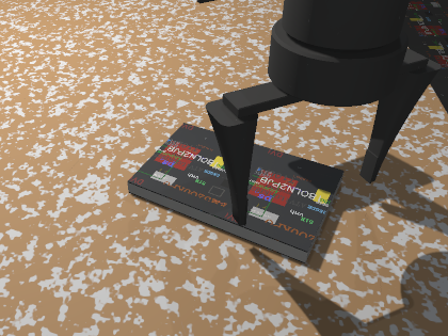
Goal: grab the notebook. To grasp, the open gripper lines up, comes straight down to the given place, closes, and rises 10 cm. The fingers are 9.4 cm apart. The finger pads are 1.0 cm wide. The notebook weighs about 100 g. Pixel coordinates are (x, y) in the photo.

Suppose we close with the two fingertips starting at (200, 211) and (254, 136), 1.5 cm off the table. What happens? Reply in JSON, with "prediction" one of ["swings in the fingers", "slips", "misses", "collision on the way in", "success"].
{"prediction": "misses"}
